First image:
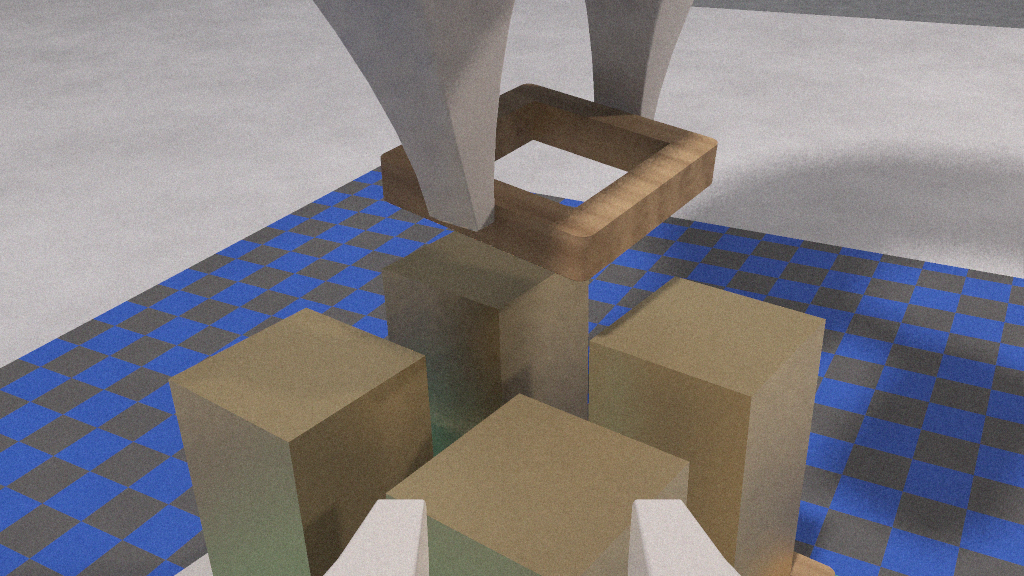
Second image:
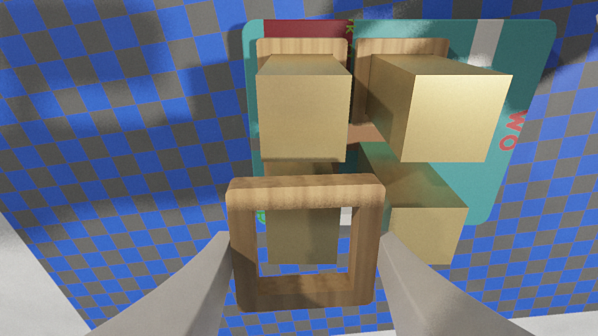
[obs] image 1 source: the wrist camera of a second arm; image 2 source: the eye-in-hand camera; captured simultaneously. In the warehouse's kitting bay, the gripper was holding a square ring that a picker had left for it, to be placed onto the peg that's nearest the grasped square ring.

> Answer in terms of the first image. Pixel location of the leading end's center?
[550, 190]
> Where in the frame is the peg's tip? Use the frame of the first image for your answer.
[486, 260]
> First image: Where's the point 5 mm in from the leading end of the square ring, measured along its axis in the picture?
[551, 160]
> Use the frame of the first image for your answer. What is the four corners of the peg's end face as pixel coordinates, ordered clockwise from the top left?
[381, 268], [476, 219], [589, 251], [498, 309]
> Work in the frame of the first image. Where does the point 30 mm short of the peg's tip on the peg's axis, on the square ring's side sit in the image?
[478, 79]
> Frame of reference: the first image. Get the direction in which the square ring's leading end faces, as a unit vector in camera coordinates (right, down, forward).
[-0.01, 0.83, 0.56]
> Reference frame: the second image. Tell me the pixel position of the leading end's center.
[304, 237]
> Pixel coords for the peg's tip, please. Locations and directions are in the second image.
[302, 237]
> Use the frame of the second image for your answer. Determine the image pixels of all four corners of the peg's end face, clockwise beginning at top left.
[264, 207], [341, 207], [336, 264], [268, 264]
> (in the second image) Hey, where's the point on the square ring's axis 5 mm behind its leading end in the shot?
[305, 248]
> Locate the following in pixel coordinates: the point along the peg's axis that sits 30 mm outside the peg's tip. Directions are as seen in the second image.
[303, 321]
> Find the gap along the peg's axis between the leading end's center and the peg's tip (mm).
15.1
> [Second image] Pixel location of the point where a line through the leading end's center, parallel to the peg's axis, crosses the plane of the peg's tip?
[303, 204]
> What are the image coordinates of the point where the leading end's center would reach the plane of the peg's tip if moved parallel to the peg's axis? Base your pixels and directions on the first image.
[551, 281]
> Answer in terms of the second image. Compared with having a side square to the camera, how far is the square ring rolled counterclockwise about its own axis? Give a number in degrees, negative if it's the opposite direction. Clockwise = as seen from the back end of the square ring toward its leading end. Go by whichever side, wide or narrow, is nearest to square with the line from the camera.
-7
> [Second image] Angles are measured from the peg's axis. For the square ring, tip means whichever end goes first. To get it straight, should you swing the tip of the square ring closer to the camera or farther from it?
closer
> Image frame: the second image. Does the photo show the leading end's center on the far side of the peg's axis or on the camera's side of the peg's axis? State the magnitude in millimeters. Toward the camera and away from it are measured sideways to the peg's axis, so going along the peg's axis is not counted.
13.2 mm to the camera's side
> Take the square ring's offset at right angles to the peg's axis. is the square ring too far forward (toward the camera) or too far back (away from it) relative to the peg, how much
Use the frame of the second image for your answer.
too far forward, 13.2 mm
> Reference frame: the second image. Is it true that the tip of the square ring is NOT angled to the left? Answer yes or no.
no
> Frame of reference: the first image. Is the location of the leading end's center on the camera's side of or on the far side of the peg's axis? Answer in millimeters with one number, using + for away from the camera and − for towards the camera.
-8.2
